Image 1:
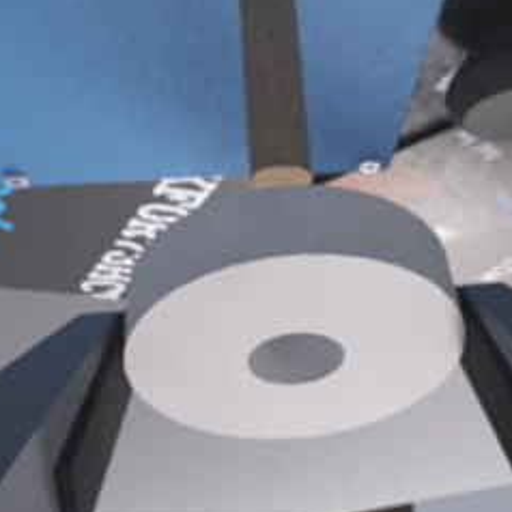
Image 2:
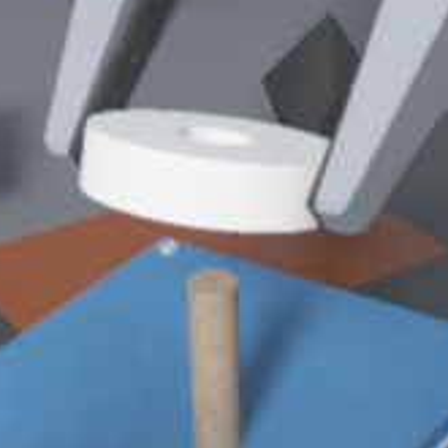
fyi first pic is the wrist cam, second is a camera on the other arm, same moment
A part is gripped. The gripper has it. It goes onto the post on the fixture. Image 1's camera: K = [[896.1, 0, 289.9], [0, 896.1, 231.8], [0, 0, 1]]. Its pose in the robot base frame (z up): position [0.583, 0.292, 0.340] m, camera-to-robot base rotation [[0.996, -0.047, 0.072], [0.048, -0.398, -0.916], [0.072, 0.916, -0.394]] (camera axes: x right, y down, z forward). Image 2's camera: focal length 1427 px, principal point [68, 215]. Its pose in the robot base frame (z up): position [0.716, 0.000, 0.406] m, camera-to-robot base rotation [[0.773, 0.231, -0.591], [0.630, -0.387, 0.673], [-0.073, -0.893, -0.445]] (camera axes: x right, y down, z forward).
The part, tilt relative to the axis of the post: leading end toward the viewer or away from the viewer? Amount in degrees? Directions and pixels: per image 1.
16 deg away
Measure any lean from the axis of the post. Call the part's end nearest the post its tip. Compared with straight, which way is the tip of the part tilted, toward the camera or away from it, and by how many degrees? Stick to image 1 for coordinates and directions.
Away from the camera, 16°
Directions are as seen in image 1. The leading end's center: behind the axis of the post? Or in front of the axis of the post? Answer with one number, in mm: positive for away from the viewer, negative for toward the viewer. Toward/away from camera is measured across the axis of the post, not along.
0.8
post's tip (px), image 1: [281, 180]
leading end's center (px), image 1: [289, 291]
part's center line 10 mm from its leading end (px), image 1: [295, 354]
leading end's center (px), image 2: [207, 198]
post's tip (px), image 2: [212, 281]
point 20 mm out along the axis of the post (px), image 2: [209, 177]
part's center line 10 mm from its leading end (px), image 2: [214, 140]
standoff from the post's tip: 16.4 mm
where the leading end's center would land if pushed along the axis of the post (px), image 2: [209, 283]
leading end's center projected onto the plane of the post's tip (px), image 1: [281, 183]
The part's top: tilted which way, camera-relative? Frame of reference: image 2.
Away from the camera.
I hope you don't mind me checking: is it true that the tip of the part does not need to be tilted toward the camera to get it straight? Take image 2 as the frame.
Yes
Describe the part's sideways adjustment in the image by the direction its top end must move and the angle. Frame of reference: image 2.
Left, 9°
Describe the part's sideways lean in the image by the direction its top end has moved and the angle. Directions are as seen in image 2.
Right, 9°
